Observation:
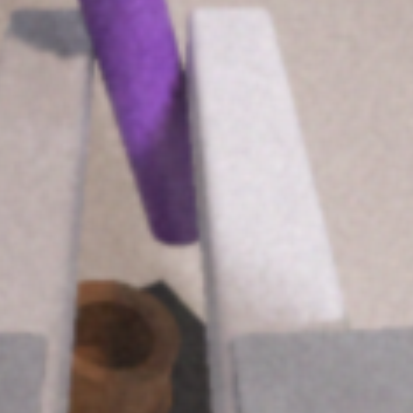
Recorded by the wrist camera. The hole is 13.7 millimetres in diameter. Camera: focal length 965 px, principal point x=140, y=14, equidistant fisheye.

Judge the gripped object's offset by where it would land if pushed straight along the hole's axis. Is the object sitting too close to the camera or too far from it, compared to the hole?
Too far

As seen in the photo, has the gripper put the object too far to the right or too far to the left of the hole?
It has put it too far to the right.

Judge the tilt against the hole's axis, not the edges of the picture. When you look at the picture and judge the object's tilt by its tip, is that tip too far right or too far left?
The tip is too far right.

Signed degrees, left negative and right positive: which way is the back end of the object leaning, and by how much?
-25.4°

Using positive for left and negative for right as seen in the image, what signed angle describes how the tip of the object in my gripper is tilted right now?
-25.4°
